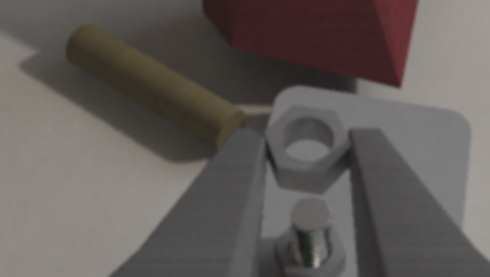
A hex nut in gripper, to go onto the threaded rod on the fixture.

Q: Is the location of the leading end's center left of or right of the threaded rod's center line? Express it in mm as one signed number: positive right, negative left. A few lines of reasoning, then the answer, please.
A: Leading end at (307, 161), threaded rod at (311, 213)
Gap along the axis ≈ 18.1 mm
Pushed straight on, it lands at (305, 216)
Its miss has a component of 5.3 px left
Scale that way ≈ 5.3 px/mm
Offset = 5.3 / 5.3 = 1.0 mm
Answer: -1.0
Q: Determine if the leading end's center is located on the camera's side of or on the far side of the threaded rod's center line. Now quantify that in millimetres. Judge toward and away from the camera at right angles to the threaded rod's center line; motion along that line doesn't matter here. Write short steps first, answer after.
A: Leading end at (307, 161), threaded rod at (311, 213)
Gap along the axis ≈ 18.1 mm
Pushed straight on, it lands at (305, 216)
Its miss has a component of 2.8 px towards the camera
Scale that way ≈ 4.54 px/mm
Offset = 2.8 / 4.54 = 0.6 mm
Answer: camera's side, 0.6 mm
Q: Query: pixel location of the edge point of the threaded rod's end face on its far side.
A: (311, 196)
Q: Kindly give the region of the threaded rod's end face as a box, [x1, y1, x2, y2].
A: [291, 196, 331, 231]
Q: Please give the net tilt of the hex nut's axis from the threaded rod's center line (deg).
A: 2 deg
